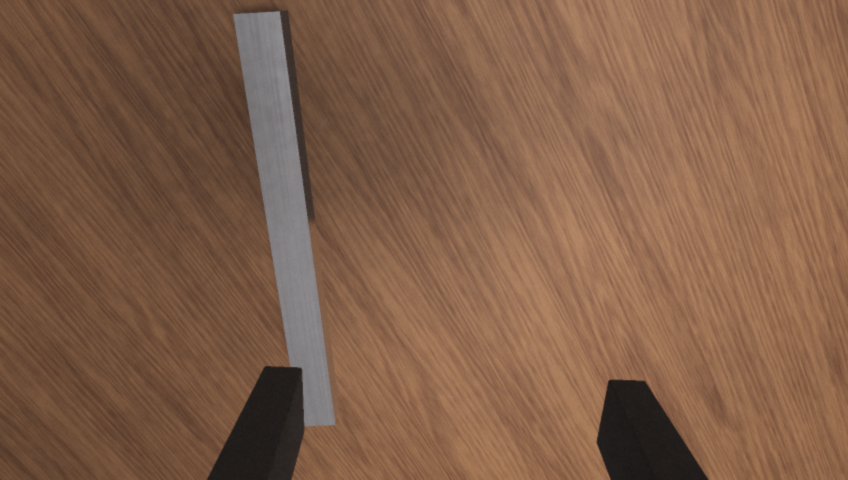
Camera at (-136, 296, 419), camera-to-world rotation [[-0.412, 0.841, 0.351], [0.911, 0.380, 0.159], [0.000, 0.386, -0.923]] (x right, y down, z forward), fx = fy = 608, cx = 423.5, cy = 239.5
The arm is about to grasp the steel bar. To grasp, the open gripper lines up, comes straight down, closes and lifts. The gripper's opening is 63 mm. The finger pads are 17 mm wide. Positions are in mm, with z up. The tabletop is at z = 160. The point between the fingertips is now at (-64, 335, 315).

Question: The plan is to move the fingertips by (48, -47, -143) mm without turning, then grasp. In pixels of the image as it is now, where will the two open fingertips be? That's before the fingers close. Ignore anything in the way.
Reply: (226, 242) and (368, 248)

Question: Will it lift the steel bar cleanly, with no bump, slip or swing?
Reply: Yes.
